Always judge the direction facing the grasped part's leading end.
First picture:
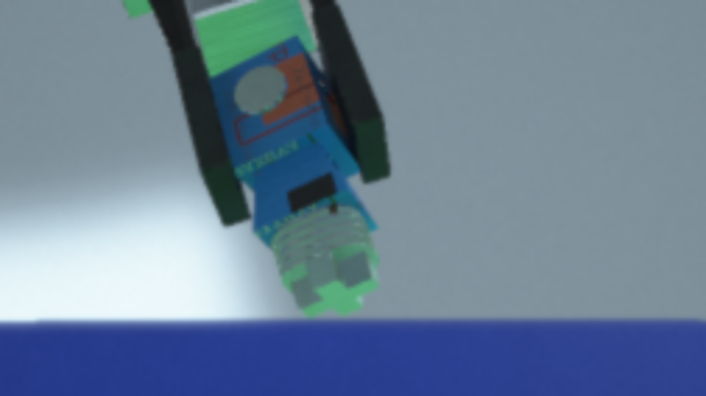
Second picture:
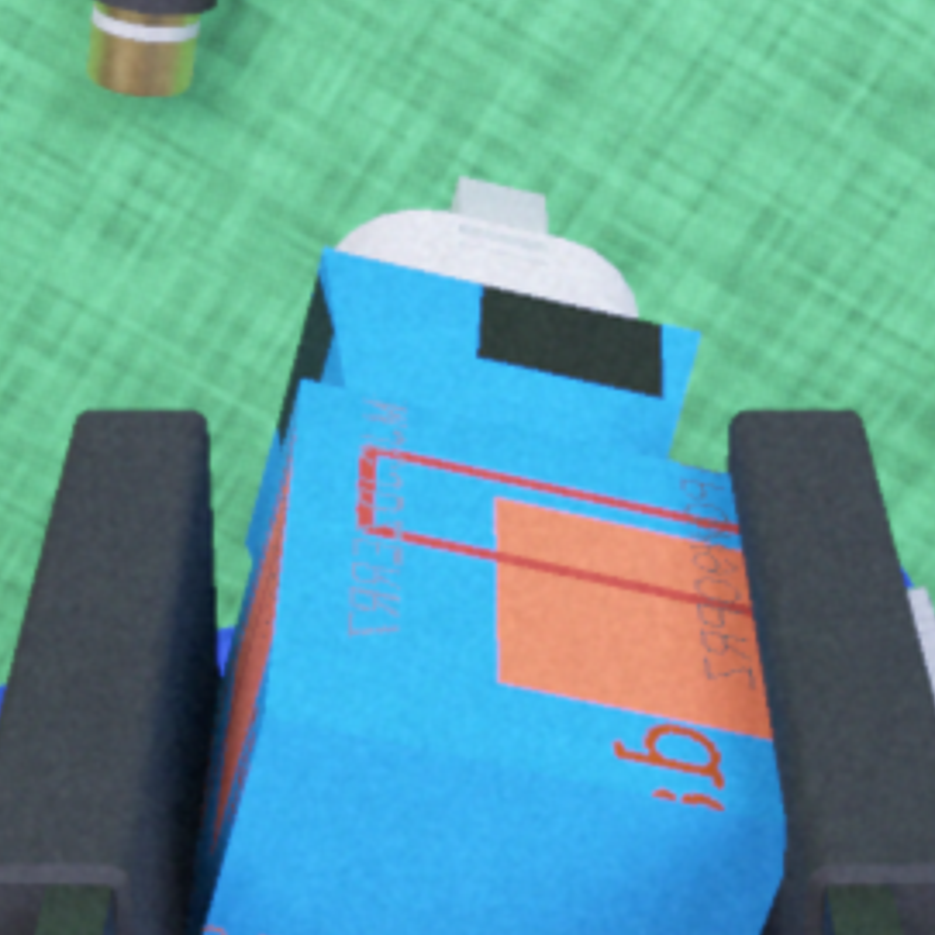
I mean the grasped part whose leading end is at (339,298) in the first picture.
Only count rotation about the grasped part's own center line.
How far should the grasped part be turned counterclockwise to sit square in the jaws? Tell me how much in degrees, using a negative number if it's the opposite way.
-14.5
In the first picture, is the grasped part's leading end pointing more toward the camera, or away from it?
toward
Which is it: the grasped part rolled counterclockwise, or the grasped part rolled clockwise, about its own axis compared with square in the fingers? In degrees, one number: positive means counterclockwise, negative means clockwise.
14.5
